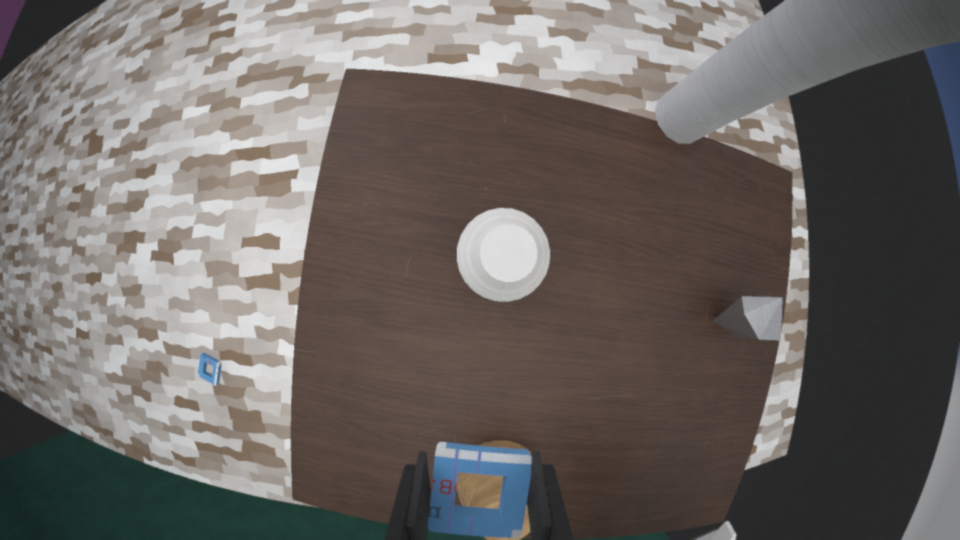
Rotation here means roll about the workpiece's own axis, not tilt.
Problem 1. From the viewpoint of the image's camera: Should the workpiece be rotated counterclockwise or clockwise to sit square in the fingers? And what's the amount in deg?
counterclockwise, 6°
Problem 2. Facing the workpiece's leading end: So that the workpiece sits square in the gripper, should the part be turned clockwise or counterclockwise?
clockwise
